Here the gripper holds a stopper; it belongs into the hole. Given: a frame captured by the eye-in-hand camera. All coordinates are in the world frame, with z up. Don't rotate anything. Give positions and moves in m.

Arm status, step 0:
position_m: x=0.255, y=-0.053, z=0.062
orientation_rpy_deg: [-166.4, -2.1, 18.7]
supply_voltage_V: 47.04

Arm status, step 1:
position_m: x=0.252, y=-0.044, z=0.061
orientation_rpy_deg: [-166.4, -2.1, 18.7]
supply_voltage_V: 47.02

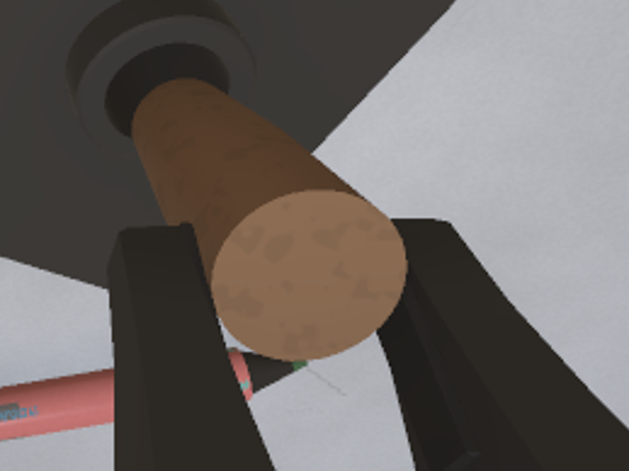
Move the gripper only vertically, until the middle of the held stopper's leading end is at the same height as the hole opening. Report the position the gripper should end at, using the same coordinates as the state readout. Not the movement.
x=0.252, y=-0.044, z=0.057
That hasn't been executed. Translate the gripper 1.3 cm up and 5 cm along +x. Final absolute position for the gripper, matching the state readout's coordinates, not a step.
x=0.302, y=-0.044, z=0.074
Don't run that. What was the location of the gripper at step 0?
x=0.255, y=-0.053, z=0.062
